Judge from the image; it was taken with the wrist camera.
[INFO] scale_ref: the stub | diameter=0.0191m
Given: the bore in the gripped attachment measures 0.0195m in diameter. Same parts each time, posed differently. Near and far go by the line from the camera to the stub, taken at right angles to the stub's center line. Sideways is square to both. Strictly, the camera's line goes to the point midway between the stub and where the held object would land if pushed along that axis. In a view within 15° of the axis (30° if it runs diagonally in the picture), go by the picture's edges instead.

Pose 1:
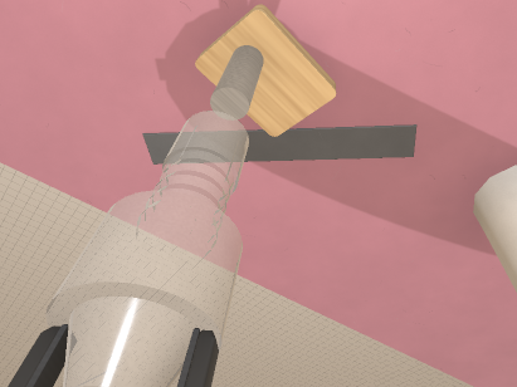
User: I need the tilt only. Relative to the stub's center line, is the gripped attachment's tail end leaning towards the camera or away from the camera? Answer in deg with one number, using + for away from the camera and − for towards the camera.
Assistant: 0
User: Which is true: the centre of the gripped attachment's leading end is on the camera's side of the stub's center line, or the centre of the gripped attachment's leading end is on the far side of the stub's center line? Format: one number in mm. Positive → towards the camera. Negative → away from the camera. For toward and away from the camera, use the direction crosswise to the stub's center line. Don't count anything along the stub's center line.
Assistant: 0.0
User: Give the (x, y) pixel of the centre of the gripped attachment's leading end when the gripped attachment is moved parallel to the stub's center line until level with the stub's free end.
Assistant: (229, 104)

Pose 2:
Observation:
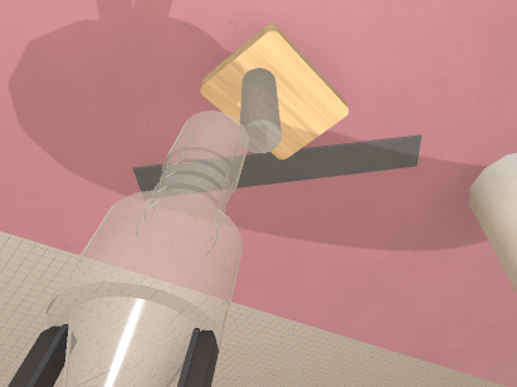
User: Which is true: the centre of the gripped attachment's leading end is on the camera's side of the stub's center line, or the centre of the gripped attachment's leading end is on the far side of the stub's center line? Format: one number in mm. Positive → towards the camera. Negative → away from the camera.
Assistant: 3.2
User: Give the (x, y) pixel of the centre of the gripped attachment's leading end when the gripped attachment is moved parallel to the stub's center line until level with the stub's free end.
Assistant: (217, 130)

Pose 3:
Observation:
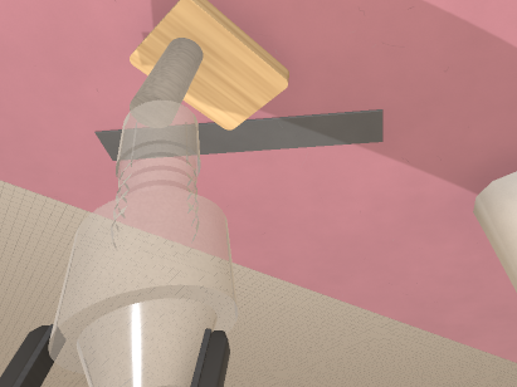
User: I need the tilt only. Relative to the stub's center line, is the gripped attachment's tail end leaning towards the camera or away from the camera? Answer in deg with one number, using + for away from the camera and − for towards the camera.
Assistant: -10
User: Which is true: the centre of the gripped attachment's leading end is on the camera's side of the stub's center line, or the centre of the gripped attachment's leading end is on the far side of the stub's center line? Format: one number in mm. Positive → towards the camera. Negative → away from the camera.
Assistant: 7.4
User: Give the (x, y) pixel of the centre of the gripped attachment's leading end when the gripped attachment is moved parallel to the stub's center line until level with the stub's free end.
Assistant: (171, 107)

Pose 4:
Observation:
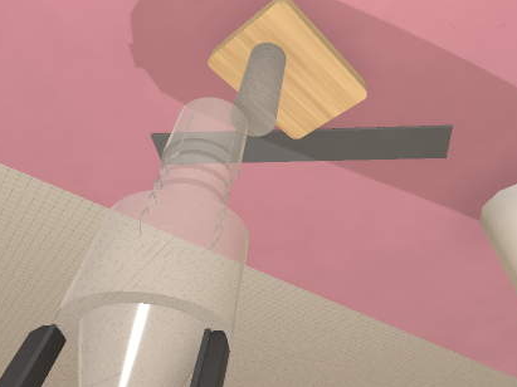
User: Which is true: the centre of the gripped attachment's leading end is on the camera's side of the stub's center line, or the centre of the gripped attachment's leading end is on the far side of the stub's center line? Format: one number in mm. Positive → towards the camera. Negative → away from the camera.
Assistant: -5.9
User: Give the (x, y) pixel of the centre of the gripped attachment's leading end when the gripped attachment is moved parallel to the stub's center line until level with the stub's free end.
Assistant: (215, 120)

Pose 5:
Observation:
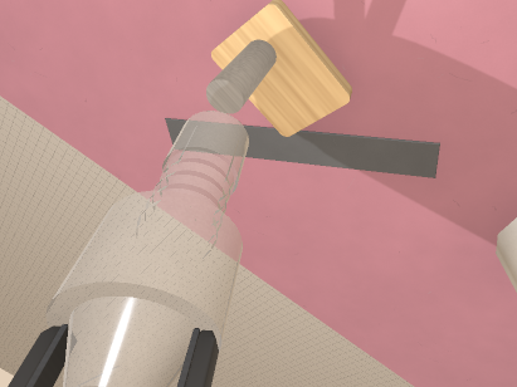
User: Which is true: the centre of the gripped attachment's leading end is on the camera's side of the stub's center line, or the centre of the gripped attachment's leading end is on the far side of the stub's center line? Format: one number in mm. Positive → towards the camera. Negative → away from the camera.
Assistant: -0.4
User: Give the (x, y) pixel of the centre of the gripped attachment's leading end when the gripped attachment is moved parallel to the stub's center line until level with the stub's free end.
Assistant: (238, 108)

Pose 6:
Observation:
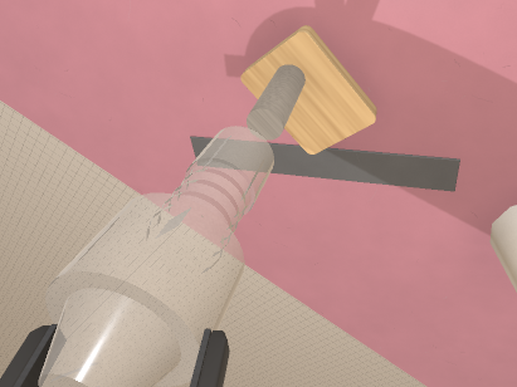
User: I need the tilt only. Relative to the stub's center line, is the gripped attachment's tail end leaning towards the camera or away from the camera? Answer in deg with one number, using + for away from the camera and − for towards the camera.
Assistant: -4
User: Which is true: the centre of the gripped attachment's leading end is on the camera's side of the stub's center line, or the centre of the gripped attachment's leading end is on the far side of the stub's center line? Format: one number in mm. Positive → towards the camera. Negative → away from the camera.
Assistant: 3.3
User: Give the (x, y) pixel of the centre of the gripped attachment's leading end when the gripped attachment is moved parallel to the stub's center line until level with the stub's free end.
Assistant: (263, 118)

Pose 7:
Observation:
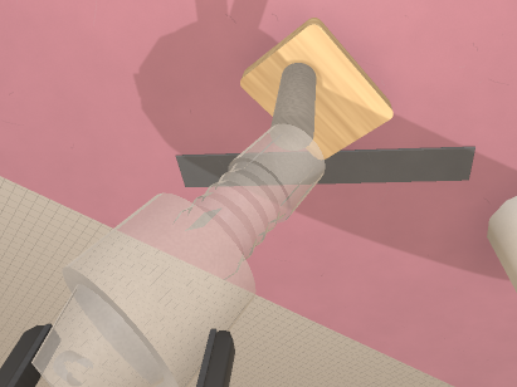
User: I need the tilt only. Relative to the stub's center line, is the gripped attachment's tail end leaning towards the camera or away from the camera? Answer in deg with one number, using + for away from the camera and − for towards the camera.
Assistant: 4
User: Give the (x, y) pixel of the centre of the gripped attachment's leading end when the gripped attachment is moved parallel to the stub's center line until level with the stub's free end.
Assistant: (296, 133)

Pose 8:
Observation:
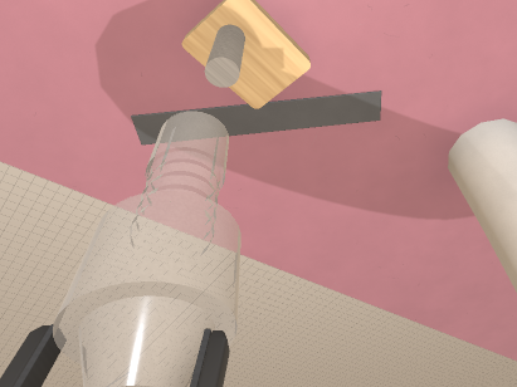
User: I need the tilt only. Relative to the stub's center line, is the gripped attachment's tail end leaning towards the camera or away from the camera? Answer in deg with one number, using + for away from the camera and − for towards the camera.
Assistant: -1
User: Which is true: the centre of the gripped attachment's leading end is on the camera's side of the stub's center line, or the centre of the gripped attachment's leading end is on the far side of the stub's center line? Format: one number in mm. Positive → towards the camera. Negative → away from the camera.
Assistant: -2.6
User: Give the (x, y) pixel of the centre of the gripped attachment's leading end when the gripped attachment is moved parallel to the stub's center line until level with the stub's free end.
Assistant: (213, 74)
